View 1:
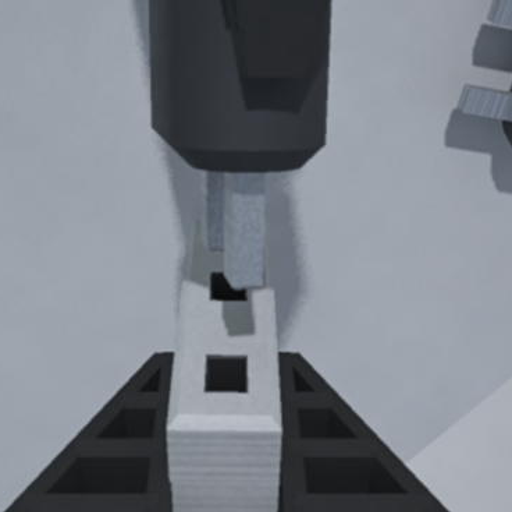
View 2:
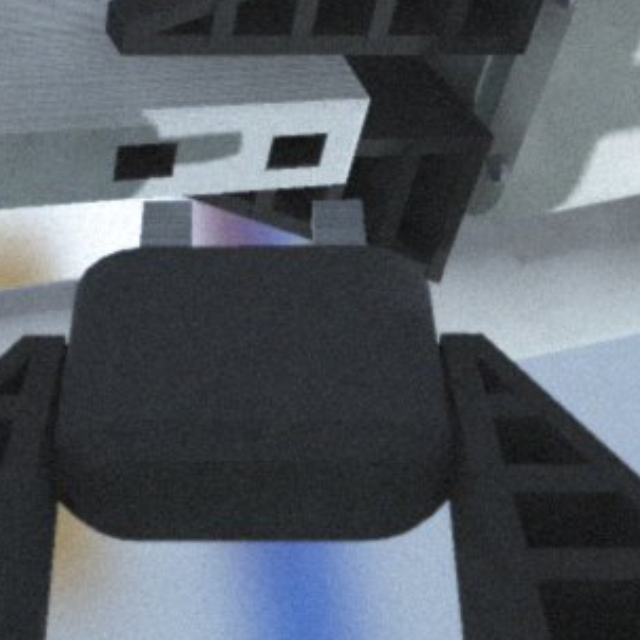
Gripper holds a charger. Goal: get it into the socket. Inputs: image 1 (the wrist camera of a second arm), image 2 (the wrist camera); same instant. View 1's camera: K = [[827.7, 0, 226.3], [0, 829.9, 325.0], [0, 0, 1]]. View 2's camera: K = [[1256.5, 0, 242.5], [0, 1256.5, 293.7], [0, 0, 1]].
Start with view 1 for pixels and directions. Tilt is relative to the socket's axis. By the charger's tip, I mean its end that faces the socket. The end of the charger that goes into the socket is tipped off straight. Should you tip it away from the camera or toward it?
away
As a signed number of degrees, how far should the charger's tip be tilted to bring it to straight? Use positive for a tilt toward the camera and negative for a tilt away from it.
-19°
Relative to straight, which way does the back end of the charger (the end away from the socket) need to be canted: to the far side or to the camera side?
Camera side
